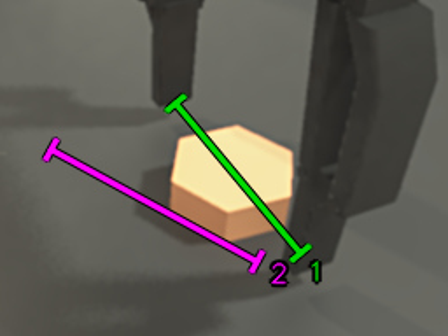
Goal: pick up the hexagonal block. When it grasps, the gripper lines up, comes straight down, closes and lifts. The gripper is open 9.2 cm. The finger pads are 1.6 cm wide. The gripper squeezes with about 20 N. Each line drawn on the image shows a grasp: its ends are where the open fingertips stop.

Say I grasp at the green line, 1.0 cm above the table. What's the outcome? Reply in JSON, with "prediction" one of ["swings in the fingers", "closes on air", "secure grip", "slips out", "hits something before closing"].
{"prediction": "secure grip"}
